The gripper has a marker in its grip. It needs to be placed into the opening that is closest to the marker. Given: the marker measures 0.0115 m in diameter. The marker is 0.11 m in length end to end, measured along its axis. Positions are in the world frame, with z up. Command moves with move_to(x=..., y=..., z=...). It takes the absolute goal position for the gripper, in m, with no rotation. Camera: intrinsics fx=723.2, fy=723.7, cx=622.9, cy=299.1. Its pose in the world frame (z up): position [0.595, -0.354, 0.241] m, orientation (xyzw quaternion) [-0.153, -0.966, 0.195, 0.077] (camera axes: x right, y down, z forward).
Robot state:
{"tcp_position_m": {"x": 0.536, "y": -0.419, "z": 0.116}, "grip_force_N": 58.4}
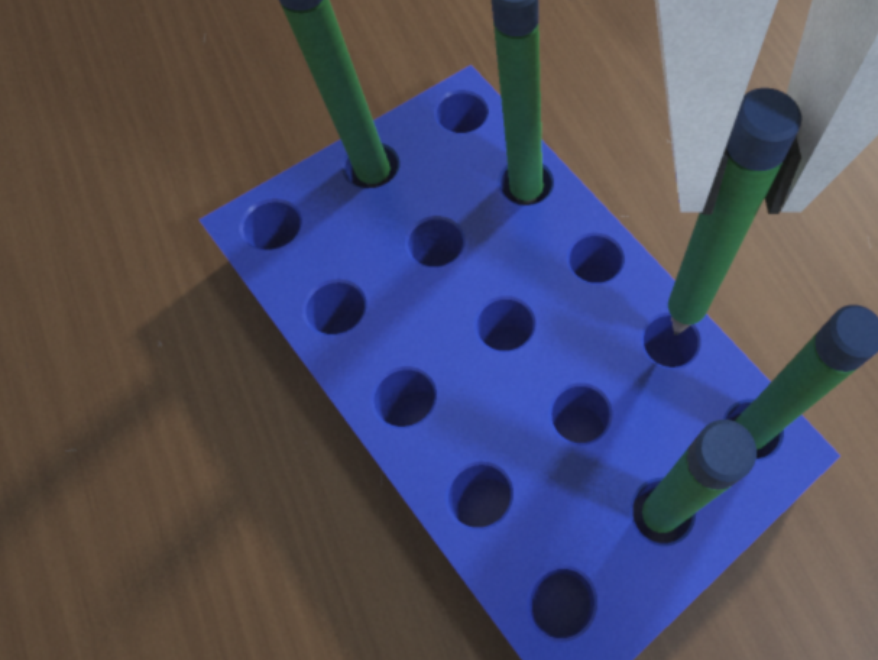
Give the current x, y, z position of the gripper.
{"x": 0.536, "y": -0.419, "z": 0.116}
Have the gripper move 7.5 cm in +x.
move_to(x=0.611, y=-0.419, z=0.116)
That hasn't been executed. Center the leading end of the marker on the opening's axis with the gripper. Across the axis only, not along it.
move_to(x=0.536, y=-0.419, z=0.116)
